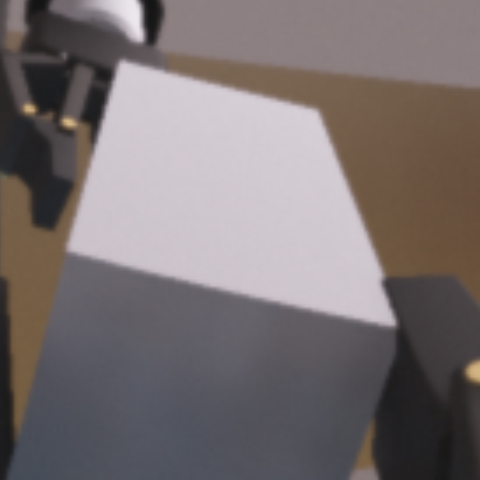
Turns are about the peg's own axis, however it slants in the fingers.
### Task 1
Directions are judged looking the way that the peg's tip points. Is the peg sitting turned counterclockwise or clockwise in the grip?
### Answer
Clockwise
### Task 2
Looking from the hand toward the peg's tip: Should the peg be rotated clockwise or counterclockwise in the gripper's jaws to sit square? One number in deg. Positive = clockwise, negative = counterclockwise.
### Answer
-15
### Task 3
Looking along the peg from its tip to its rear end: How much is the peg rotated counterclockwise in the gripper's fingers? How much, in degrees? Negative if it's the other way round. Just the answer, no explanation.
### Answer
15
